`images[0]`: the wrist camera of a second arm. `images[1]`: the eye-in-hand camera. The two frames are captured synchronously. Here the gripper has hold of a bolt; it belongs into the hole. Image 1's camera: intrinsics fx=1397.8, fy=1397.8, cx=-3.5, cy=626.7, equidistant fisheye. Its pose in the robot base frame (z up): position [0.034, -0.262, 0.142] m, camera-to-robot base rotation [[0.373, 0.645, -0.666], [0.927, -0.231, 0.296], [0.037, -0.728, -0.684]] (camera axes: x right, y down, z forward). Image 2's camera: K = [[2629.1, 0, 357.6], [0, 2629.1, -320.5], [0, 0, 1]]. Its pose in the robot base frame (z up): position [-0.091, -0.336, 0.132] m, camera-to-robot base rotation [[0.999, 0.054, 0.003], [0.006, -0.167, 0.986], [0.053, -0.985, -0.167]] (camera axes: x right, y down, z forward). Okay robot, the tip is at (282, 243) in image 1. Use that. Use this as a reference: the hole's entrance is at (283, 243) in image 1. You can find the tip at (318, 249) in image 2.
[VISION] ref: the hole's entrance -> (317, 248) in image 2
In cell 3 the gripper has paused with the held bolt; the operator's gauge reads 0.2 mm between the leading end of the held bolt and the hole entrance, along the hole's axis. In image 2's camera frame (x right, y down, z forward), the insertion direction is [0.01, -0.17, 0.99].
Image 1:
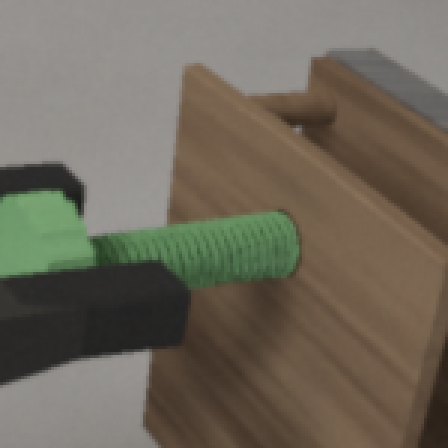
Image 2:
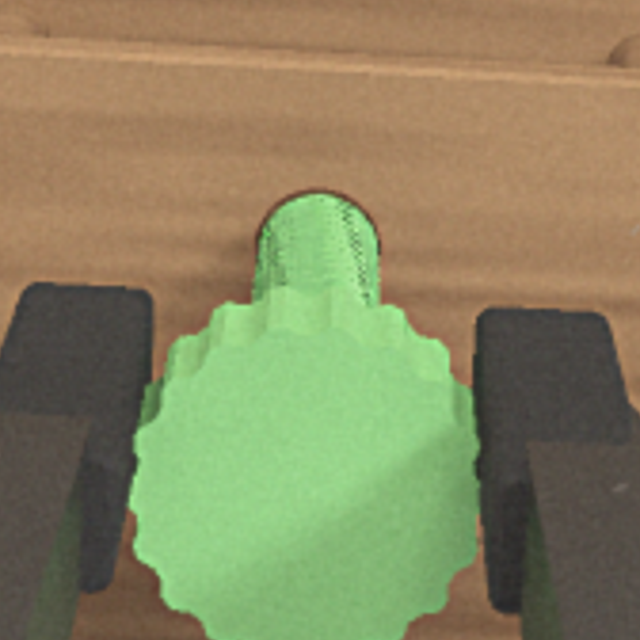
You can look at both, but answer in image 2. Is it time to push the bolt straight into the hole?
Yes. It's lined up and straight, so push it straight in.
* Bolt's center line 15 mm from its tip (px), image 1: (173, 258)
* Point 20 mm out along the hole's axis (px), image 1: (136, 263)
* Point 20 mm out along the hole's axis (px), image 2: (310, 378)
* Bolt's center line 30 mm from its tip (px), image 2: (307, 457)
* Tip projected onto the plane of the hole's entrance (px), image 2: (318, 248)
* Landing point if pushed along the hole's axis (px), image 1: (283, 243)
